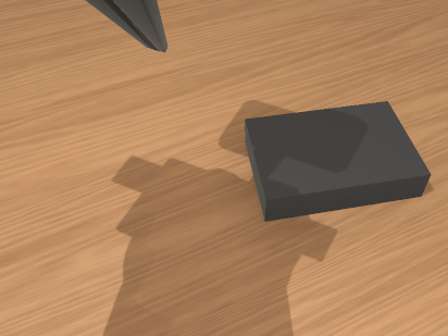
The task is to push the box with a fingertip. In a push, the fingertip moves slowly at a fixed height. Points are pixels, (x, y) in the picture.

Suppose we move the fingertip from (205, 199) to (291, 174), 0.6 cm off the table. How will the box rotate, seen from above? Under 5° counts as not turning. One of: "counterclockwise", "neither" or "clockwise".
neither
